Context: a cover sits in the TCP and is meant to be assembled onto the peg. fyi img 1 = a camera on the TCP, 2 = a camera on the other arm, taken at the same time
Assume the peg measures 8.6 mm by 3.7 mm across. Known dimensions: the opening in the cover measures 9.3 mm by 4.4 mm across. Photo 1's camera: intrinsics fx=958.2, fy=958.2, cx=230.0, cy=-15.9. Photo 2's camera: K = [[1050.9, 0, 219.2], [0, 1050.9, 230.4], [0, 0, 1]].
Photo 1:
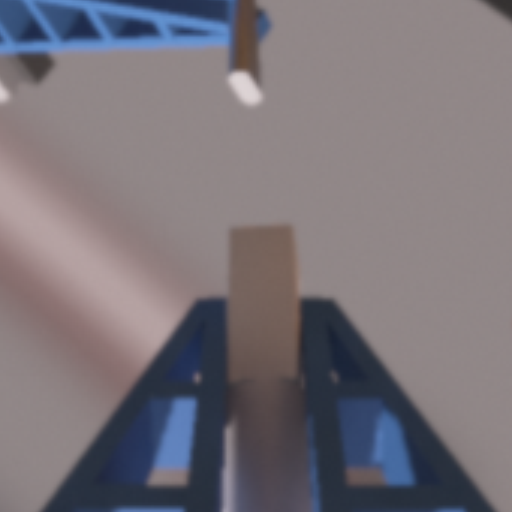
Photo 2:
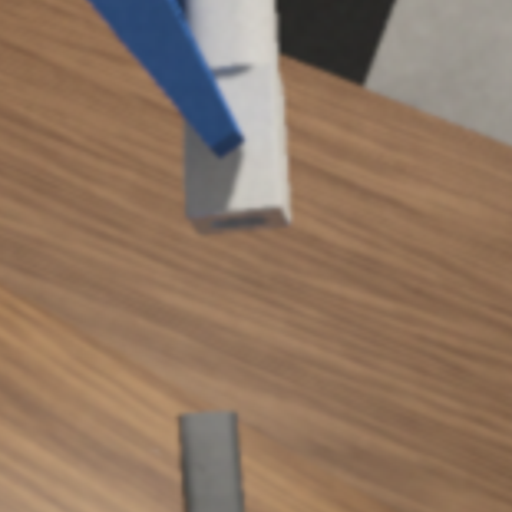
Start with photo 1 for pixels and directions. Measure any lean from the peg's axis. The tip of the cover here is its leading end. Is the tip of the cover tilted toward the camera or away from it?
toward
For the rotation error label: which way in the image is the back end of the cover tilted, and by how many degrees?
Left, 2°
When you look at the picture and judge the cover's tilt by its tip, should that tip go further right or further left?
The tip should go further left.
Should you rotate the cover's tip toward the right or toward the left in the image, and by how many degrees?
Toward the left, 2°
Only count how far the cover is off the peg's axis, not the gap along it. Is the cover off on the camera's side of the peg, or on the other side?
the other side
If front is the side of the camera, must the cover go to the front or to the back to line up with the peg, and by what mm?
To the front, 7 mm.
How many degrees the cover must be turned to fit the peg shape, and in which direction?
19° counterclockwise
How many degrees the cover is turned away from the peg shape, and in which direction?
19° clockwise
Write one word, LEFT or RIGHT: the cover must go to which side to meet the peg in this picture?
LEFT
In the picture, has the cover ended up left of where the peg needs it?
No
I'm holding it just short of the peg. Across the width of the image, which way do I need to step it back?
To the left.
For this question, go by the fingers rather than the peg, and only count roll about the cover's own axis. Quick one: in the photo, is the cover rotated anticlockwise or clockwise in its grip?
It's rotated anticlockwise in its grip.
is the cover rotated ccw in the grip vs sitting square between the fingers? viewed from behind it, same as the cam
yes
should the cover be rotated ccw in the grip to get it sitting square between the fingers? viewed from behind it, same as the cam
no
